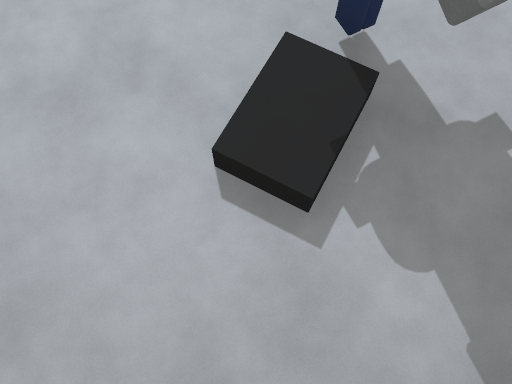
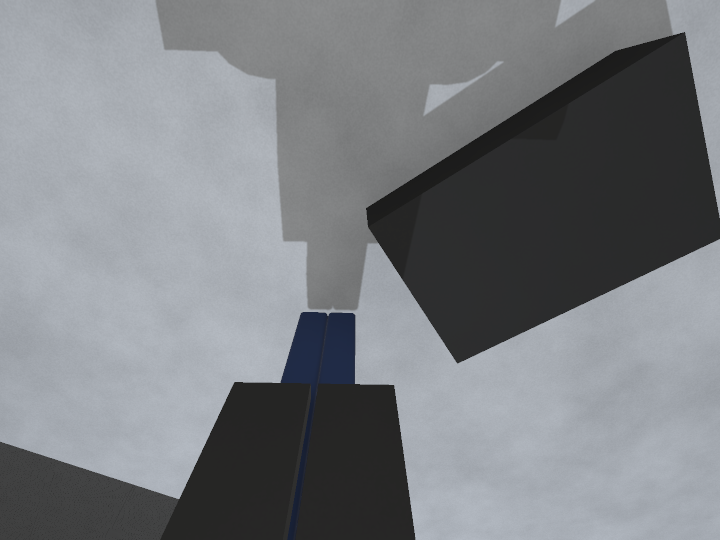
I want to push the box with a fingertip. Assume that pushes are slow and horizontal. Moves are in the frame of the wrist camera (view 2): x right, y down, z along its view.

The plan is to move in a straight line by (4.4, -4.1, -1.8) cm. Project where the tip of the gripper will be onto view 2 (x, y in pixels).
(440, 230)

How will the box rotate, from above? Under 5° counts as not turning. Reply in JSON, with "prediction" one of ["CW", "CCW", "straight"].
{"prediction": "CW"}

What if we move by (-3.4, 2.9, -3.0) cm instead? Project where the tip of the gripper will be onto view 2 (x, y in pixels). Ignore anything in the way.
(220, 432)

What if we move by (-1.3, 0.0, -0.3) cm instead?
(297, 331)

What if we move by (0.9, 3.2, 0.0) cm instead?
(350, 405)

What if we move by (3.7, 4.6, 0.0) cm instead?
(415, 437)

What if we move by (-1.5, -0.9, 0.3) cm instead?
(295, 309)
